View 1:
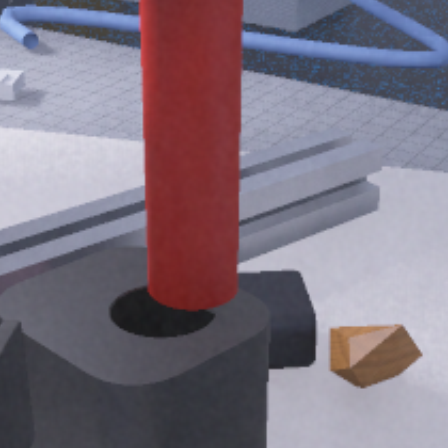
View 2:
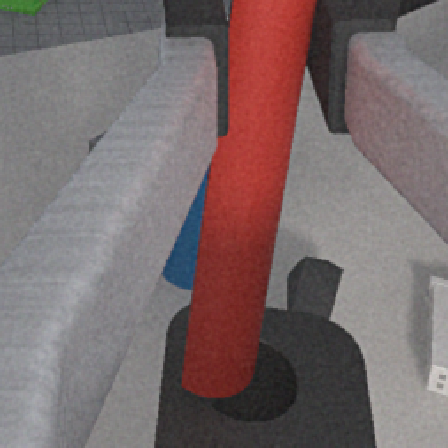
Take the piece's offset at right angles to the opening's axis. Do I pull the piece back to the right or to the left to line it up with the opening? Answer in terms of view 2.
right
